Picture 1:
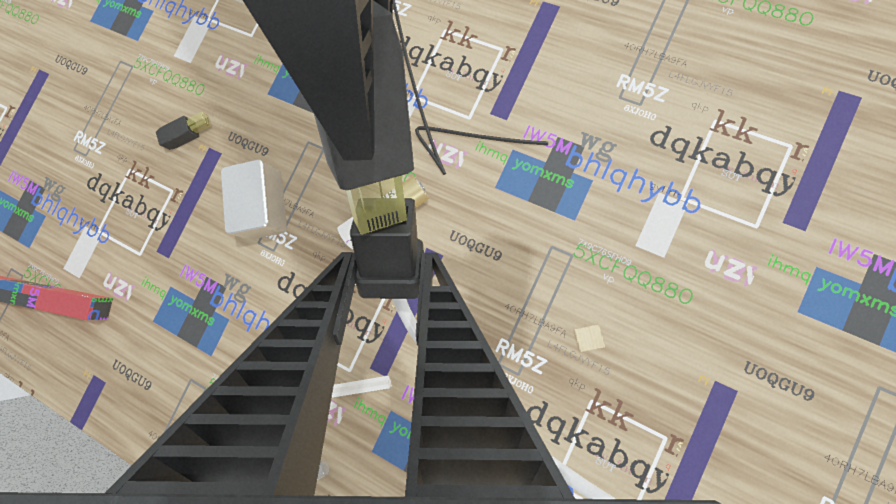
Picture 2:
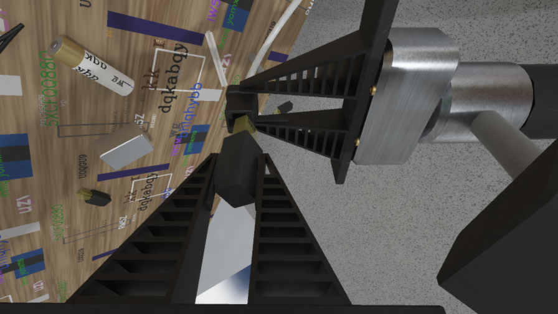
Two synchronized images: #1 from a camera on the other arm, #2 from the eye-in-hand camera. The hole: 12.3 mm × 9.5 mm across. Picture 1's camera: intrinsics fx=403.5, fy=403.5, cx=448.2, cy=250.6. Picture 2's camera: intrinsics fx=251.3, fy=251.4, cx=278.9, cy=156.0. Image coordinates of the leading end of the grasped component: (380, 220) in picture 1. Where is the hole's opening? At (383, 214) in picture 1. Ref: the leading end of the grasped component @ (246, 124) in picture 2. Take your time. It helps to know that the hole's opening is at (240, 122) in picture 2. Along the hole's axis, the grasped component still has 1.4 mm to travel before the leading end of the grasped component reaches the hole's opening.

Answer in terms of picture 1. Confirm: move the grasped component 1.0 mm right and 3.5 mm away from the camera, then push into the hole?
No. Twist the grasped component 26° clockwise, as seen from its tail end. Then make that move, and guide it straight in.
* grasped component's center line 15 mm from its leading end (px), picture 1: (370, 167)
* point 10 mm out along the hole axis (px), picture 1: (378, 182)
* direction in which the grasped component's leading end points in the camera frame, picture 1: [0.02, 0.72, 0.70]
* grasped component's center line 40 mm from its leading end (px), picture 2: (237, 186)
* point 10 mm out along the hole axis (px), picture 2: (238, 135)
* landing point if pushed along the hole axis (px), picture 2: (246, 123)
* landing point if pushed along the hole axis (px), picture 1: (380, 224)
